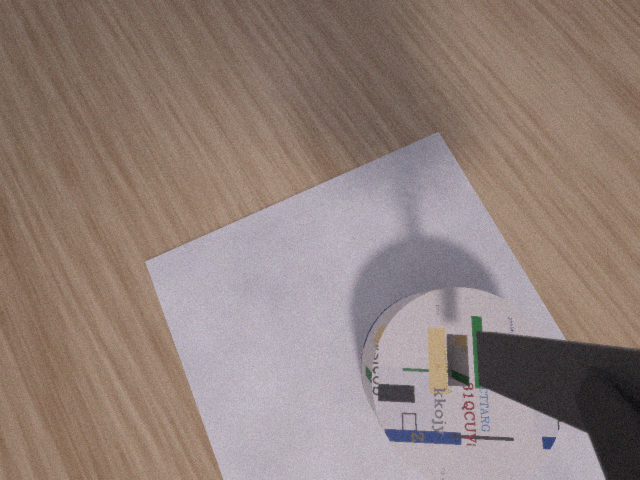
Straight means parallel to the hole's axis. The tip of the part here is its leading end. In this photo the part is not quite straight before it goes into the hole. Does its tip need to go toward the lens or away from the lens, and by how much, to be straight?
Away from the lens, 2°

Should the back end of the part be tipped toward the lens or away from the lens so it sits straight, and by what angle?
Toward the lens, 2°

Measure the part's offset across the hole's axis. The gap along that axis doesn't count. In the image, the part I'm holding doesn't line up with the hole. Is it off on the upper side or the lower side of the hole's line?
upper

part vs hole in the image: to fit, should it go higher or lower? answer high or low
low
